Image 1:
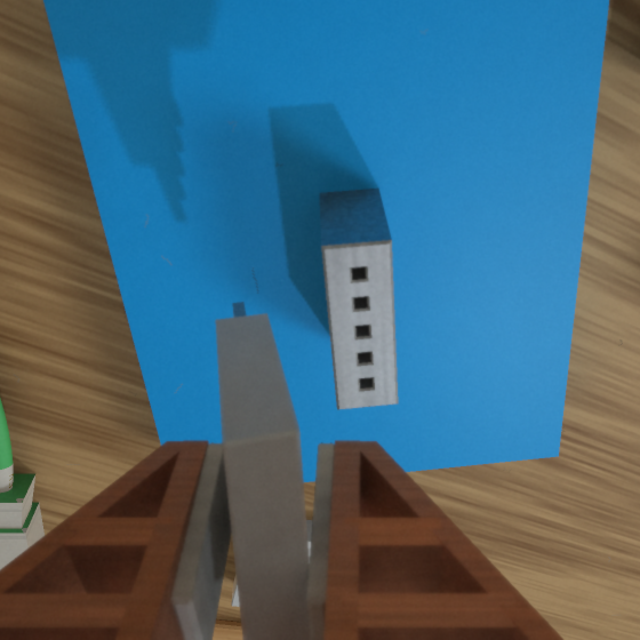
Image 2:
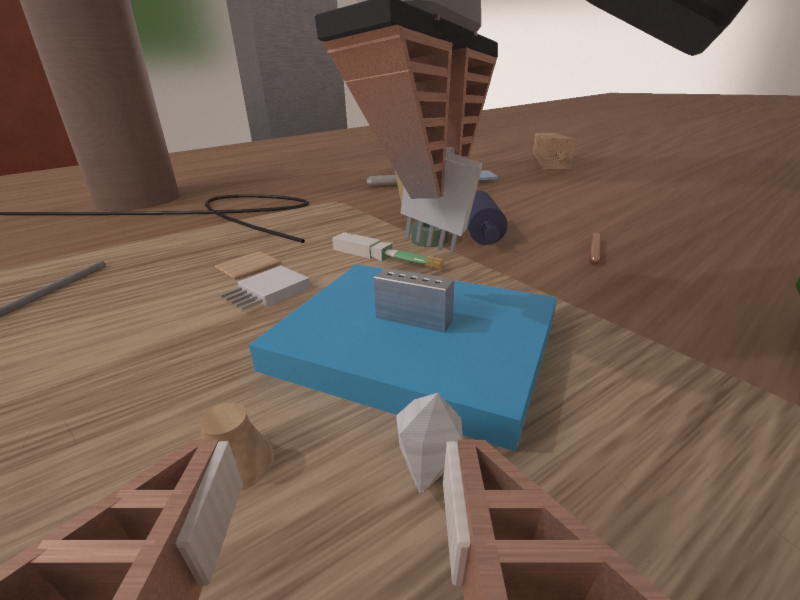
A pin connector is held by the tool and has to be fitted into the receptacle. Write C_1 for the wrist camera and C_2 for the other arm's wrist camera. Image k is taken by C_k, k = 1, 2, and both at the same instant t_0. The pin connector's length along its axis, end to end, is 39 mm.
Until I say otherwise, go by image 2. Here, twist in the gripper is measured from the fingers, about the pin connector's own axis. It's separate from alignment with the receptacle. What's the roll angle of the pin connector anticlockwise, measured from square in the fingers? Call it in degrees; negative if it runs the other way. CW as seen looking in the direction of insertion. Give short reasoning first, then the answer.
Across its tip, its midline runs from [405, 236] to [452, 254]
Square in the fingers, that would run from [406, 235] to [452, 255]
So it's rolled about 2° anticlockwise
=> 2
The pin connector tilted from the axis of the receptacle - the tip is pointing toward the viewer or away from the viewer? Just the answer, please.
Away
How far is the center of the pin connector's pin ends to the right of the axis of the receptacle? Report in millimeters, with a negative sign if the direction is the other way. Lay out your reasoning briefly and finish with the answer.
Tip at [428, 245], receptacle at [413, 277]
Gap along the axis ≈ 7.3 mm
Pushed straight in, it lands at [428, 261]
Its miss has a component of 15.4 px to the right
Scale that way ≈ 2.45 px/mm
Offset = 15.4 / 2.45 = 6.3 mm
=> 6.3
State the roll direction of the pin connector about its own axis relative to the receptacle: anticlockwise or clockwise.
Clockwise
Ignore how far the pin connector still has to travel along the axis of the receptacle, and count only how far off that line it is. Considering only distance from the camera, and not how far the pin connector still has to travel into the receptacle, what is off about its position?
It is too far from the camera
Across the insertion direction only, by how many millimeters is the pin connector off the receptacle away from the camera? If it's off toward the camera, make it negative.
+16.0 mm
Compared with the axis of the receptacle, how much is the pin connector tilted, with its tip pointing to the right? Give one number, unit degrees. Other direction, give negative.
-8
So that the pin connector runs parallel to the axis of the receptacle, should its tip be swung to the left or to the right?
Right
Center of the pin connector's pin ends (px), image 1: [244, 375]
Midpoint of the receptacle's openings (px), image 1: [362, 332]
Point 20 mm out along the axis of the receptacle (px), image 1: [375, 427]
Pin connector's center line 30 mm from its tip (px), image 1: [264, 508]
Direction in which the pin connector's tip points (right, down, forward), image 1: [-0.24, -0.22, 0.95]
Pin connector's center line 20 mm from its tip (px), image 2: [436, 202]
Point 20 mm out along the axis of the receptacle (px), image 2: [412, 228]
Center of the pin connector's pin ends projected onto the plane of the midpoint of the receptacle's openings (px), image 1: [248, 344]
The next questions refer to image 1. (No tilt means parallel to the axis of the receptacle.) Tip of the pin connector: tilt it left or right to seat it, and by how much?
Right by 9°
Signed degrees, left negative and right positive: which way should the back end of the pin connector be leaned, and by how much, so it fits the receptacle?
-9°
